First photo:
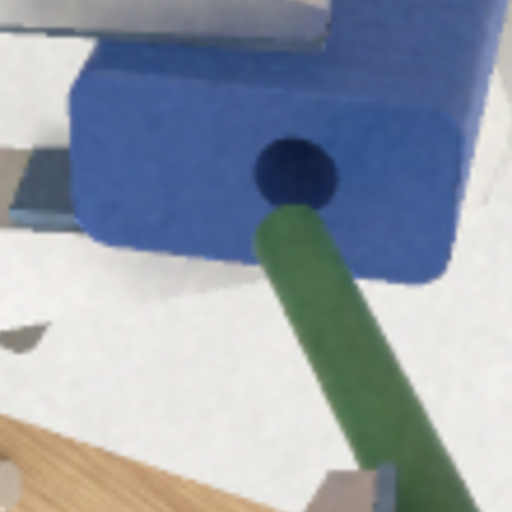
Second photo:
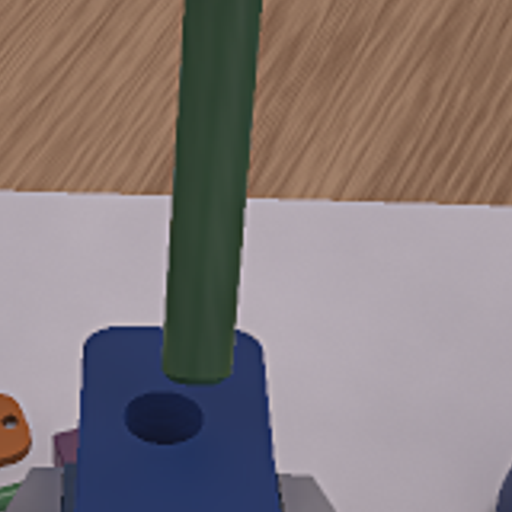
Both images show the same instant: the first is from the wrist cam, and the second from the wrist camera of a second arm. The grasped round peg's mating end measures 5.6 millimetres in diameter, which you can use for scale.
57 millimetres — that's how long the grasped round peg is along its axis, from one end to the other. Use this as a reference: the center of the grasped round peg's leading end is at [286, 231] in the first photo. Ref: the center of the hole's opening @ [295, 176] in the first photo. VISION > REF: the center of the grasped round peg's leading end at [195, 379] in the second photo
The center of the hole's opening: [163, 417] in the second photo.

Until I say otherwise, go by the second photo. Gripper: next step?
Tilt the grasped round peg's back end 27 deg nearer to the camera, pivoting on its leading end. Move the grasped round peg 2.3 mm to the left. Then slide it straight in.
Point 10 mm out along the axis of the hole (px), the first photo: [270, 248]
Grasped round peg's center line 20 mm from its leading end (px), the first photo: [368, 392]
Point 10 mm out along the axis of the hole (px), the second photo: [171, 321]
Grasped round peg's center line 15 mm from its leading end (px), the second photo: [209, 188]
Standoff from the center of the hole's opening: 4.1 mm
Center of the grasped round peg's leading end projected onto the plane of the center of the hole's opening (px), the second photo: [191, 417]
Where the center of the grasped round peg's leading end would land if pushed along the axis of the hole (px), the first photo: [296, 203]
